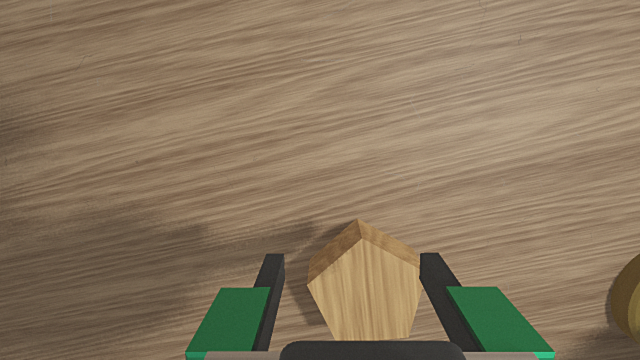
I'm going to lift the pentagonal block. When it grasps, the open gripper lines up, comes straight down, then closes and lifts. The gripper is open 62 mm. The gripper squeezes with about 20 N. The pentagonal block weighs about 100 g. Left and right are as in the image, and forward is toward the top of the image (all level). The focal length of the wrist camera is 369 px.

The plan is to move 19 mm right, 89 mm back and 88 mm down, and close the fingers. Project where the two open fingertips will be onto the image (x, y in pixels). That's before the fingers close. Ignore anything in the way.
[326, 324] and [409, 323]

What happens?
It's held firmly, and lifts cleanly.

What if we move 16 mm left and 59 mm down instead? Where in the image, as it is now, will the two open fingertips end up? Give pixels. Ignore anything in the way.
[270, 223] and [370, 222]

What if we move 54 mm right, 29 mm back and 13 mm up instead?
[405, 339] and [546, 339]

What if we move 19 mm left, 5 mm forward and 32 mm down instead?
[256, 231] and [370, 230]

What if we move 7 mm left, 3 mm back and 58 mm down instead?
[284, 229] and [384, 228]

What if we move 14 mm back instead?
[285, 293] and [417, 293]

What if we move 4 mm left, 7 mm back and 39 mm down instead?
[286, 246] and [395, 246]

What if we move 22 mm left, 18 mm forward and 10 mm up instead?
[230, 237] and [375, 236]

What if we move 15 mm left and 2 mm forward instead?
[251, 262] and [385, 261]
